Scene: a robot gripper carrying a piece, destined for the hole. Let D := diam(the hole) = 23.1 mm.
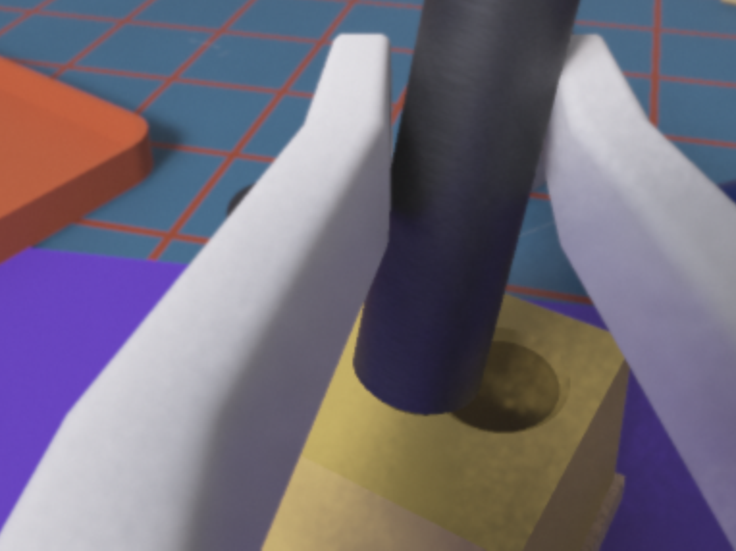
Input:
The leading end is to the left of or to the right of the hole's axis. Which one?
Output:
Left
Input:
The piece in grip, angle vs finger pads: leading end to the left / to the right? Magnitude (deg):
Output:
Left, 11°
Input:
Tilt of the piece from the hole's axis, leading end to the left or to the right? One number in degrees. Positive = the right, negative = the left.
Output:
-10
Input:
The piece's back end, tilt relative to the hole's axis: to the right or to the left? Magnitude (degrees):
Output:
Right, 10°
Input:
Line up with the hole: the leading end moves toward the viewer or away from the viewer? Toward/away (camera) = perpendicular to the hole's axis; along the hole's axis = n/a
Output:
Away
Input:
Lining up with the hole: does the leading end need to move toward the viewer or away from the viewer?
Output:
Away
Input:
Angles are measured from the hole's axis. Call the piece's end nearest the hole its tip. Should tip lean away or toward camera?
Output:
away
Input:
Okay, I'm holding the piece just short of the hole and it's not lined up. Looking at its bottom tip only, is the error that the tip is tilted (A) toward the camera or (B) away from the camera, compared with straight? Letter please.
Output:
A
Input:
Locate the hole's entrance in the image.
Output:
[498, 376]
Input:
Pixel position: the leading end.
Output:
[414, 378]
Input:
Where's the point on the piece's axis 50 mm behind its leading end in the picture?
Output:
[475, 112]
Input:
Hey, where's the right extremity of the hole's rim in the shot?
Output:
[560, 379]
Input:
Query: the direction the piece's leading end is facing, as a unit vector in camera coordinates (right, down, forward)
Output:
[-0.19, 0.92, 0.34]
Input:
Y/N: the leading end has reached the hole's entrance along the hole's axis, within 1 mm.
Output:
No
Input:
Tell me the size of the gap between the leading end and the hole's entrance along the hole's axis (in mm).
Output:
11.5 mm
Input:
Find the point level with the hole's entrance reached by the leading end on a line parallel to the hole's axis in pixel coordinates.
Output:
[415, 426]
